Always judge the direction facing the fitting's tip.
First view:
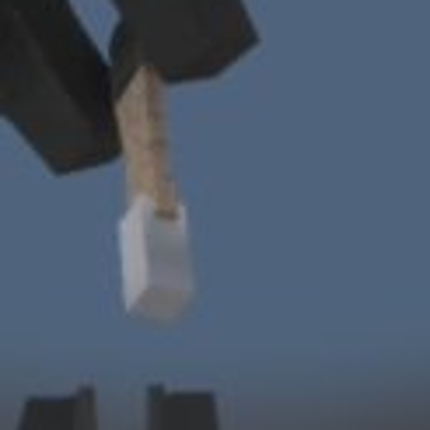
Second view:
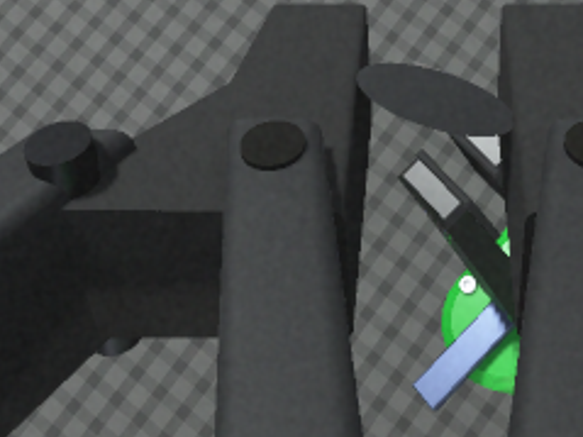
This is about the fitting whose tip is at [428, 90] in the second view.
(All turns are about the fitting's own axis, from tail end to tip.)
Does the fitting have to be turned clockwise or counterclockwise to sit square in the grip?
Clockwise
